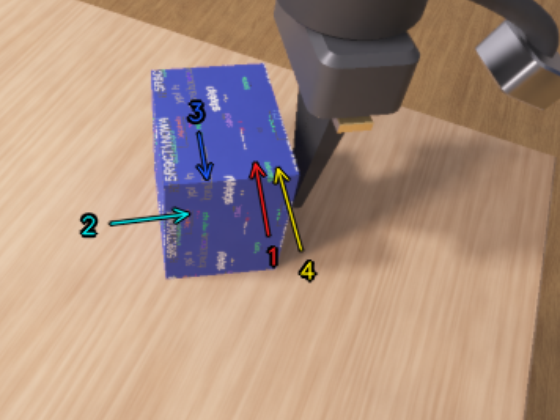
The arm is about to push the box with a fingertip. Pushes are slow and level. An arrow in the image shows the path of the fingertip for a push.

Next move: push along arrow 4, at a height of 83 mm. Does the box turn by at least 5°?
Yes

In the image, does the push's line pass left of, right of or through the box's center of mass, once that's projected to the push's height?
Right of it

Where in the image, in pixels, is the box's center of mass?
[214, 172]

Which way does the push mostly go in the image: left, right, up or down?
up

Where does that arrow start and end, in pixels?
From [301, 249] to [278, 168]
